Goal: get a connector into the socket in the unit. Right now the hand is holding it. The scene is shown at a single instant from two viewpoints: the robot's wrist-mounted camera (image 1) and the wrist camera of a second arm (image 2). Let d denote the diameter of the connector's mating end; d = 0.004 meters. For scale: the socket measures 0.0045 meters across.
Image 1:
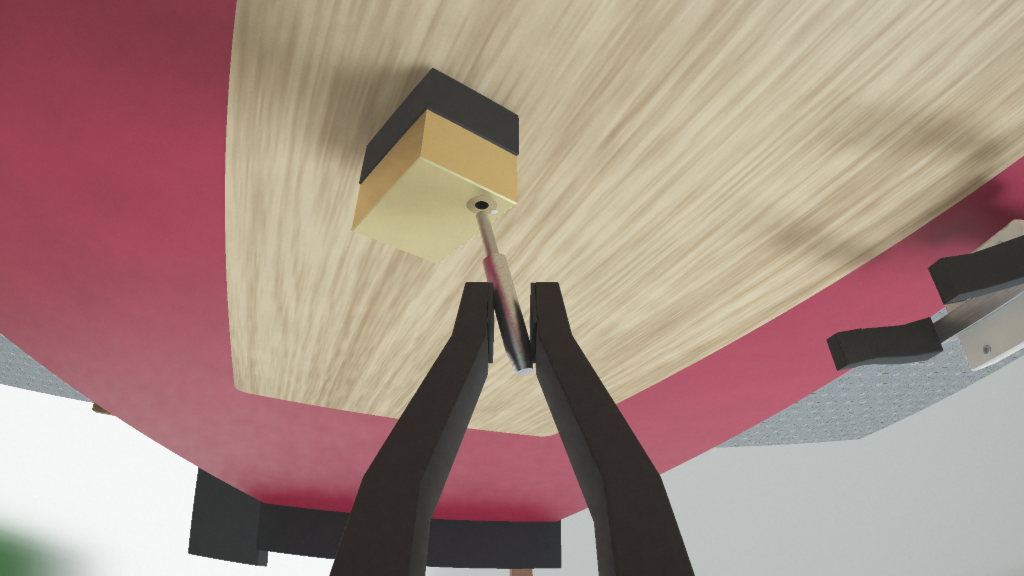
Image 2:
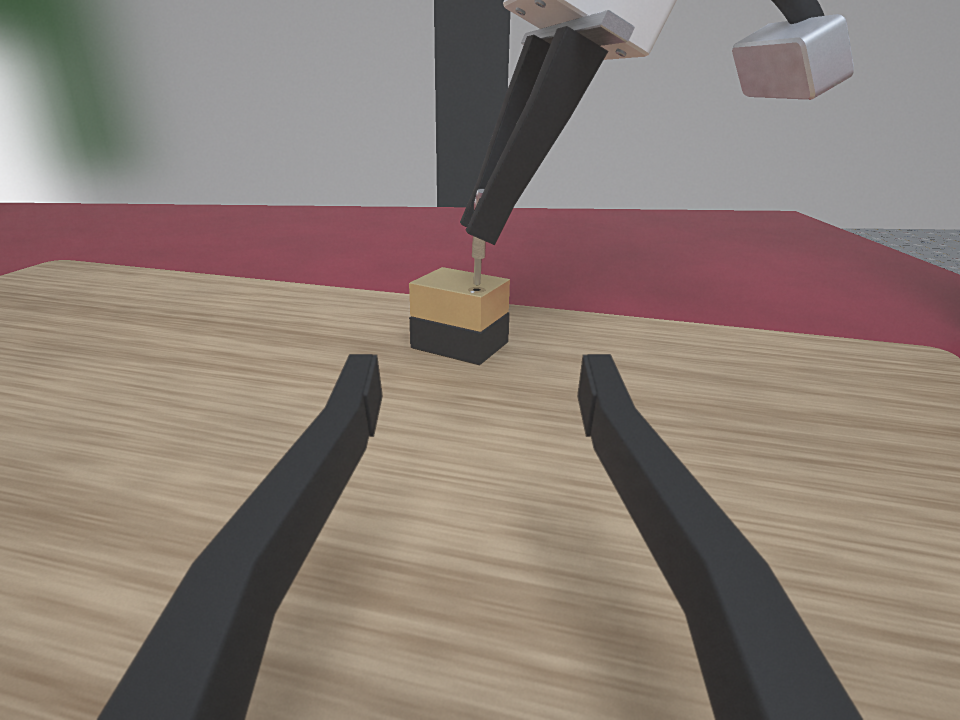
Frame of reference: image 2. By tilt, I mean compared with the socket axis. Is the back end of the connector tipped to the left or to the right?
right
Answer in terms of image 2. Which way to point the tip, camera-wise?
Toward the camera.
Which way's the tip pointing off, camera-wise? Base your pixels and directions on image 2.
Away from the camera.
